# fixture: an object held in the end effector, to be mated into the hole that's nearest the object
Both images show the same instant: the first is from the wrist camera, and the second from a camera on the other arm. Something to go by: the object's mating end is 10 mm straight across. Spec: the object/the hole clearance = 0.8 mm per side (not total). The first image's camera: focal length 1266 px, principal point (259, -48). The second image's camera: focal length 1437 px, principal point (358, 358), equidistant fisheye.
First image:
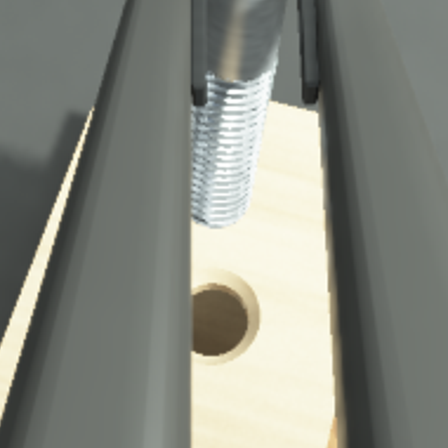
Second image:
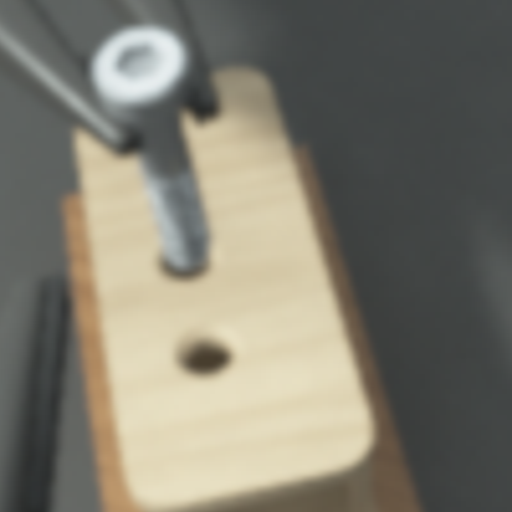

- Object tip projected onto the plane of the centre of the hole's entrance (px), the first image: (215, 287)
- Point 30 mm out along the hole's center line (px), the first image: (209, 246)
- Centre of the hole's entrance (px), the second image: (207, 351)
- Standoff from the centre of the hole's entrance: 36.0 mm
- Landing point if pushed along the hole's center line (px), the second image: (214, 365)
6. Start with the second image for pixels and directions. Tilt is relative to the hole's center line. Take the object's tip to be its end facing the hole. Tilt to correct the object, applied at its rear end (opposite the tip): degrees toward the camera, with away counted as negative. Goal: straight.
-13°
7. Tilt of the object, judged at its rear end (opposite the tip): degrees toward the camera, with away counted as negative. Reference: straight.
13°
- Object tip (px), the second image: (189, 248)
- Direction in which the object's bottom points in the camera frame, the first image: [-0.11, 0.70, 0.70]
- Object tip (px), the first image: (213, 198)
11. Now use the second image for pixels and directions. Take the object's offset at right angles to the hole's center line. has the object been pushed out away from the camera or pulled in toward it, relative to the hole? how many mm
pulled in toward the camera, 4.4 mm
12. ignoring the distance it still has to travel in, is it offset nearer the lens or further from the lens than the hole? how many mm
nearer the lens, 4.4 mm
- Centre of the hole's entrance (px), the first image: (211, 315)
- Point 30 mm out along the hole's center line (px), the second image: (186, 254)
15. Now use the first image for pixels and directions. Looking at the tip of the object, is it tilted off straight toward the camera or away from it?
Toward
